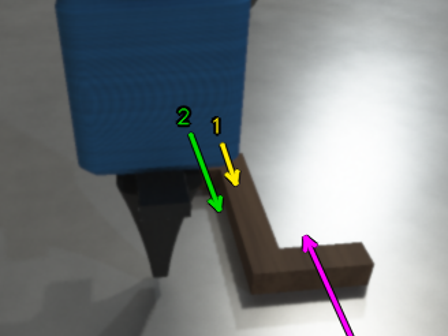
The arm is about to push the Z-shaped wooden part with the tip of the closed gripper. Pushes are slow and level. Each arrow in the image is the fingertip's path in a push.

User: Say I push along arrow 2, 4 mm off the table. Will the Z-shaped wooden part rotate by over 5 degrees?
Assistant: Yes.
